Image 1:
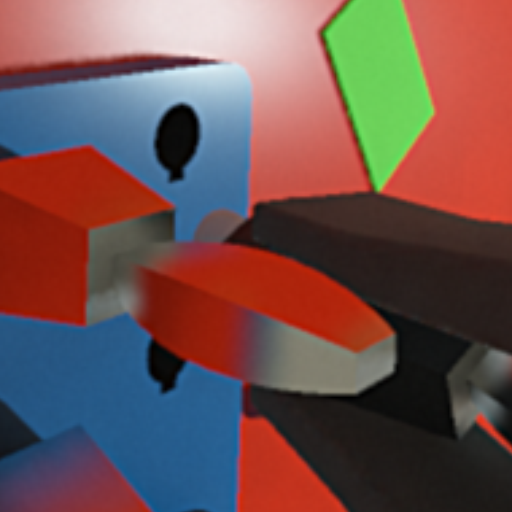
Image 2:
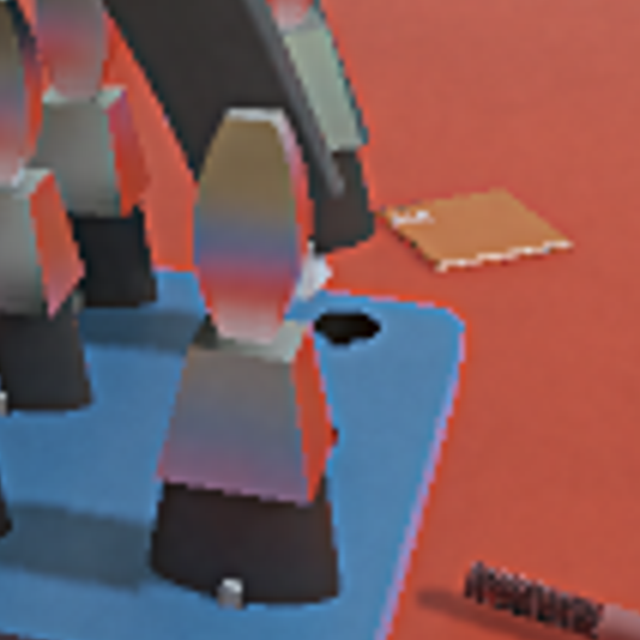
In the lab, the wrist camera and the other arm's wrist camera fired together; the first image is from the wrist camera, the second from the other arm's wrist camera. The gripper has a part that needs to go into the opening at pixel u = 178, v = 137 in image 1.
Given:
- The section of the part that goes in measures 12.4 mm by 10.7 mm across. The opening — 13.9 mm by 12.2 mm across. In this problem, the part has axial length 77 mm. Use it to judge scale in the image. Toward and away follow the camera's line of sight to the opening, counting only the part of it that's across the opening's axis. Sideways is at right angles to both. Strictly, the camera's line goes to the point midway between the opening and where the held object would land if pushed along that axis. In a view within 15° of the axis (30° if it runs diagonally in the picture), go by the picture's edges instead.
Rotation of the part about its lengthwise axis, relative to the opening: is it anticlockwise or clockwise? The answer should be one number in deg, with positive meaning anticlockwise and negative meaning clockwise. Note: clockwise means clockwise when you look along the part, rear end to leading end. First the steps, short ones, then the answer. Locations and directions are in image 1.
Across its leading end, its midline runs from x=192, y=258 to x=234, y=222
Matched to the opening, that would run from x=191, y=246 to x=235, y=234
So it's rolled about 24° anticlockwise
Answer: +24

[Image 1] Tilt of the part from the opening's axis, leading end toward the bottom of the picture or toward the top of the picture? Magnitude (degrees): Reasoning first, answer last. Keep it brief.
Leading end at x=213, y=240
30 mm back along its center line: x=369, y=316
If it were straight, that would be at x=379, y=298
The difference has a component of 20.1 px toward the bottom of the picture
At about 7.62 px/mm, that's 20.1 / 7.62 = 2.6 mm
Its rear end leans asin(2.6 / 30) = 5° that way, so its leading end points toward the top of the picture
Answer: up, 5°

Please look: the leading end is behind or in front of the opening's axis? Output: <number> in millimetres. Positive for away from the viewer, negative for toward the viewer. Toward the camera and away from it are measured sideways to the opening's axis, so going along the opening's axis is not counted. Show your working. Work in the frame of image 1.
Image 1: leading end at x=213, y=240, opening at x=178, y=137
Image 2: leading end at x=296, y=280, opening at x=346, y=325
Let g be the gap along the axis, d the offset away from image 1's camera, and s the offset downward in image 1
s ≈ 14.4 mm
In image 1 it looks 9.3 mm out along the axis: 0.76 g + 0.65 d - 0.04 s = 9.3
In image 2 it looks 7.3 mm out along the axis: 0.87 g - 0.24 d - 0.42 s = 7.3
Solving: g = 14.8 mm, d = -2.1 mm
Answer: -2.1

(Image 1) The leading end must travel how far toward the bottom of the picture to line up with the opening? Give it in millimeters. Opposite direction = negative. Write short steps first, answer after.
Leading end at x=213, y=240, opening at x=178, y=137
Gap along the axis ≈ 14.8 mm
Pushed straight in, it lands at x=148, y=217
Its miss has a component of 85.3 px toward the bottom of the picture
Scale that way ≈ 5.91 px/mm
Offset = 85.3 / 5.91 = 14.4 mm
Answer: -14.4

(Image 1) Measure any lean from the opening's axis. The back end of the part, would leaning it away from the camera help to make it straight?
Yes

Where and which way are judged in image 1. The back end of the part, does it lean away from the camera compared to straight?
No
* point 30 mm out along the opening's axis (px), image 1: x=321, y=174
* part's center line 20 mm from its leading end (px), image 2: x=289, y=175
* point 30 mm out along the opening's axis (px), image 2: x=354, y=173
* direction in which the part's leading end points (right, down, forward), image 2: [0.11, 0.82, 0.56]
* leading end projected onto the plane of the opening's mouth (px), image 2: x=293, y=355

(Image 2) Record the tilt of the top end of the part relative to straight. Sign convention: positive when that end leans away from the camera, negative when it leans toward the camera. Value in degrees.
-3°
